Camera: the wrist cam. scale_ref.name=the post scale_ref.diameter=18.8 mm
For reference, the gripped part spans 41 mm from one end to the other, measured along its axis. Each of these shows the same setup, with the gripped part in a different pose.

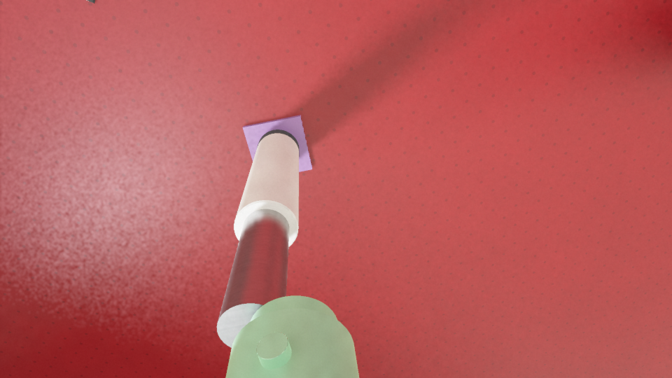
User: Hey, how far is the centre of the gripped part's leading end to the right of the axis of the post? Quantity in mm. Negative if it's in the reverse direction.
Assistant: 11.9
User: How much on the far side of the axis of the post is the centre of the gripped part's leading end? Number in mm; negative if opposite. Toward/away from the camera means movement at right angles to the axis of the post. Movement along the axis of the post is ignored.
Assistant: -1.9

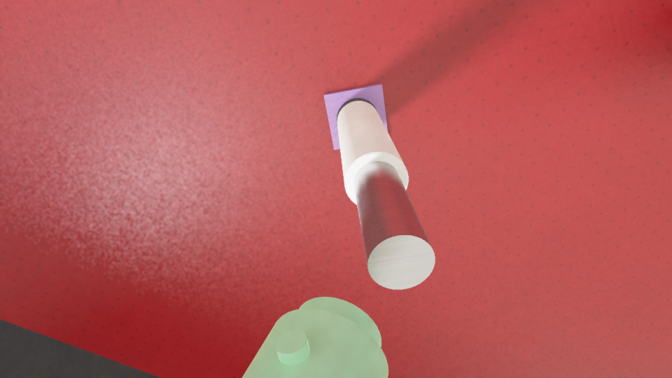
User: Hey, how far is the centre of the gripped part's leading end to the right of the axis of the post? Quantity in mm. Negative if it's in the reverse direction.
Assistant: -20.4
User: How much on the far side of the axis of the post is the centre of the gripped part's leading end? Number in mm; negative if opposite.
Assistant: 13.8

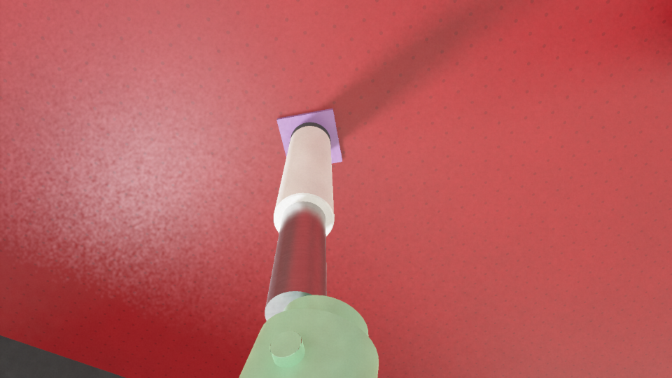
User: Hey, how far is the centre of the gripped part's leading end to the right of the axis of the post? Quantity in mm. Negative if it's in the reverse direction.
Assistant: 8.3
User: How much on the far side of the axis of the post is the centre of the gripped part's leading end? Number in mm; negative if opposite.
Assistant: -4.0

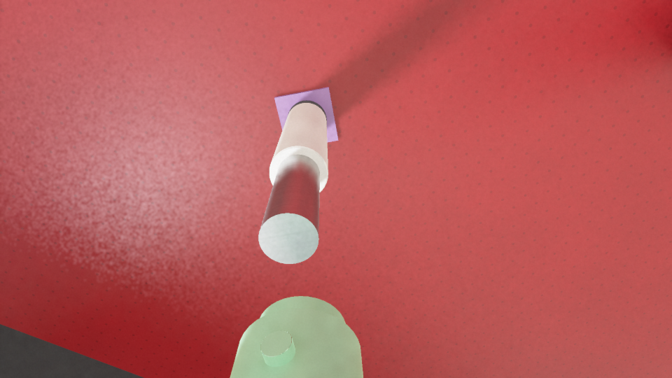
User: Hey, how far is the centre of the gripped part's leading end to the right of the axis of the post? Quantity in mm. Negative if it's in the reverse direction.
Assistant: 6.7
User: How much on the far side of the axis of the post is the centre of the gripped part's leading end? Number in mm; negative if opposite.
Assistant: 15.8

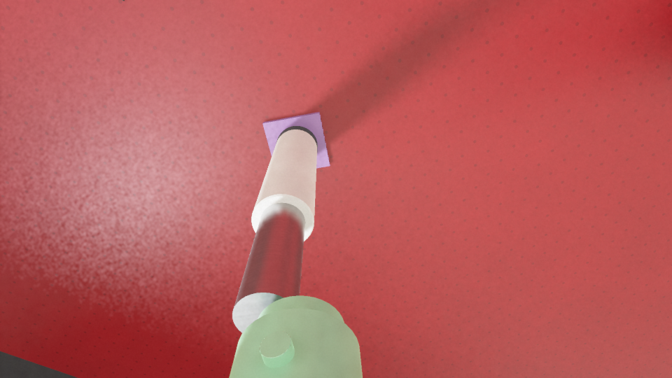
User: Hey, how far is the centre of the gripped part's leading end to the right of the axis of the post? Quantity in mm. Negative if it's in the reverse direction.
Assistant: 10.4

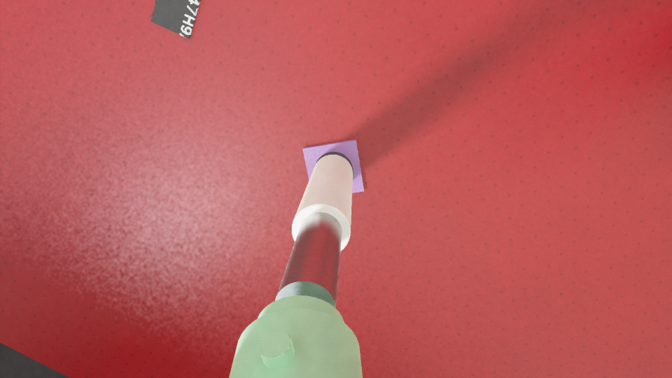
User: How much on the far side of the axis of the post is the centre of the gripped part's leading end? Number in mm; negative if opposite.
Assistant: -0.3
